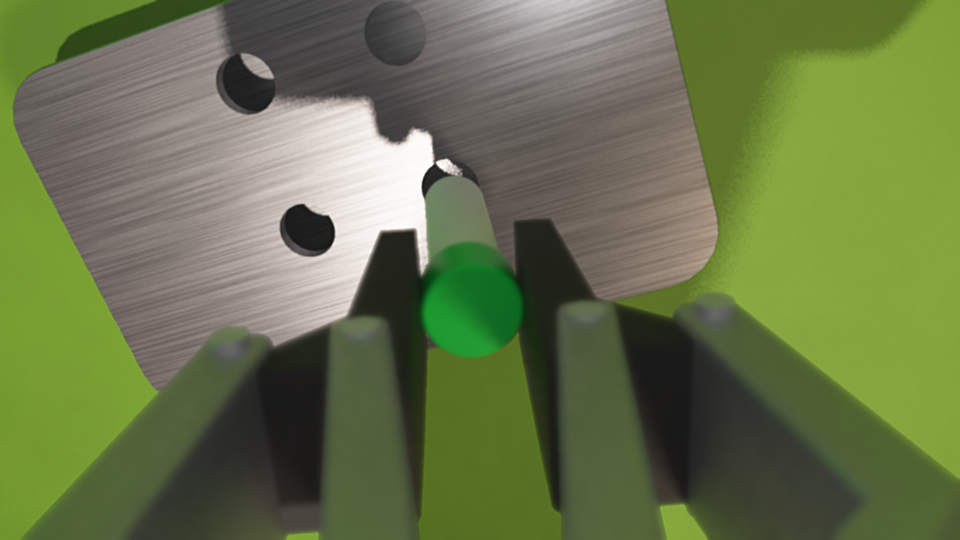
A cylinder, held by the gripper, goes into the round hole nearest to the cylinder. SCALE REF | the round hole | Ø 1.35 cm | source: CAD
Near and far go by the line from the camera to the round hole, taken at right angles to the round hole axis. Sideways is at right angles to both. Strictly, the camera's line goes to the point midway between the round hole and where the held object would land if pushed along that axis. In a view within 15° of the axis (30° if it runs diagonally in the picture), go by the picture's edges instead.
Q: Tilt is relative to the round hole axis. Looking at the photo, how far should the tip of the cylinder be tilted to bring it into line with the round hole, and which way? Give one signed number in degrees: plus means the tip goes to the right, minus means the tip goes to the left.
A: 9°
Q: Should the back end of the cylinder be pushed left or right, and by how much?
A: Left, 9°
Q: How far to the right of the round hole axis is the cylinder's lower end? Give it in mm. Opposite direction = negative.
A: +2.1
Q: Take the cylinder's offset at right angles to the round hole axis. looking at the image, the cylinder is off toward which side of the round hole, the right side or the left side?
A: the right side
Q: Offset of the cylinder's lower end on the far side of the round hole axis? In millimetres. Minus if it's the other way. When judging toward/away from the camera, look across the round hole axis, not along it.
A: +0.5
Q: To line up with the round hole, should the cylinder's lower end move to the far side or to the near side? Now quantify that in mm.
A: Near side, 0.5 mm
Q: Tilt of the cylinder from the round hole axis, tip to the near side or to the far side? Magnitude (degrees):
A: Far side, 4°
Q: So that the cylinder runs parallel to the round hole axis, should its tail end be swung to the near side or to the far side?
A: Far side
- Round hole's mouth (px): [449, 188]
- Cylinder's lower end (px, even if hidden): [454, 203]
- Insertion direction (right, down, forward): [0.08, -0.38, 0.92]
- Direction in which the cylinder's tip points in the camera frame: [-0.08, -0.37, 0.92]
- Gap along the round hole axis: 7.5 mm
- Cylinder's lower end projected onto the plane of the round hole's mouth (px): [457, 193]
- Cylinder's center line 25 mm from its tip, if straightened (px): [439, 243]
